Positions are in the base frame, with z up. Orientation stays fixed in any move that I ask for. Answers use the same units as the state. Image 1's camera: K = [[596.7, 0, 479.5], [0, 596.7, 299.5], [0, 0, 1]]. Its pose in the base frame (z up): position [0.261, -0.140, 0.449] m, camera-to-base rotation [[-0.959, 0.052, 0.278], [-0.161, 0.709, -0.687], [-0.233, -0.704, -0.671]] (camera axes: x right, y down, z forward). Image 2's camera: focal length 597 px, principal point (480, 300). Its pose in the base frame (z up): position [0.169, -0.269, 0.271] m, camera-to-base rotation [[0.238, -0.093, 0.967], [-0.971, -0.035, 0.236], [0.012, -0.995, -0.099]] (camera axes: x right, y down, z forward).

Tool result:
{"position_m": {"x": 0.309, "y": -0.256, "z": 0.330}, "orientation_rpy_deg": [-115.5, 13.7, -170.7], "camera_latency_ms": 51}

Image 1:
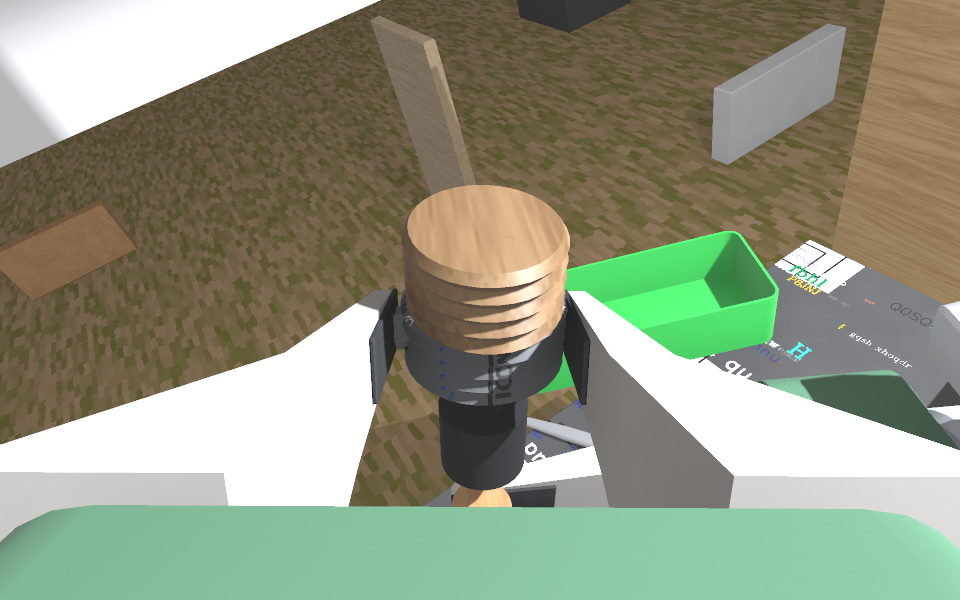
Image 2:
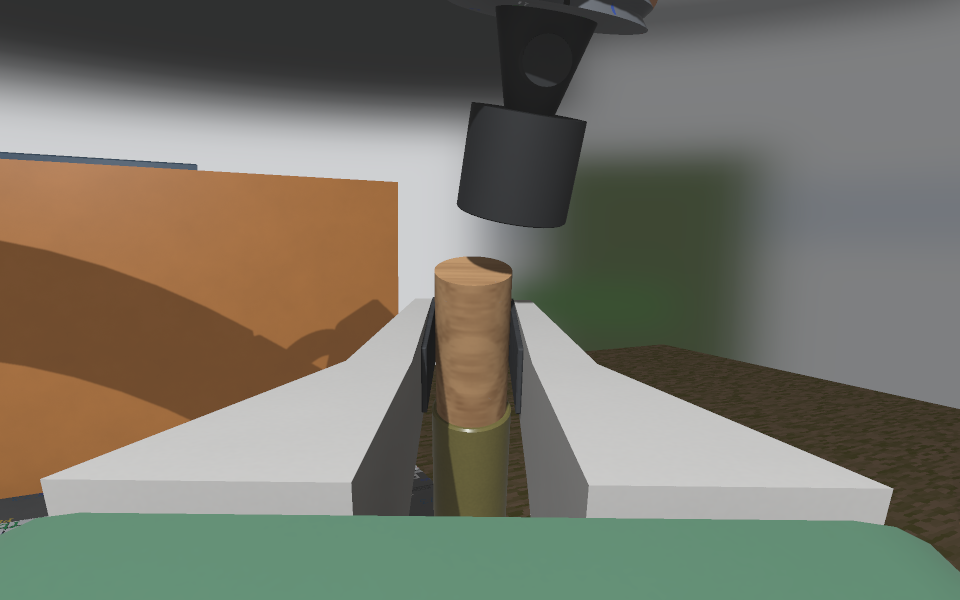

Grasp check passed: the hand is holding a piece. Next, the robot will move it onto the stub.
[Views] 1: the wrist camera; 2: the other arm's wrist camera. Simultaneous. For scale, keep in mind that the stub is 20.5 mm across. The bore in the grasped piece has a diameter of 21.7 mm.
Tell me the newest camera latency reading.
51 ms

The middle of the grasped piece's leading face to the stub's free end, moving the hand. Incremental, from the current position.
{"x": 0.002, "y": 0.010, "z": -0.015}
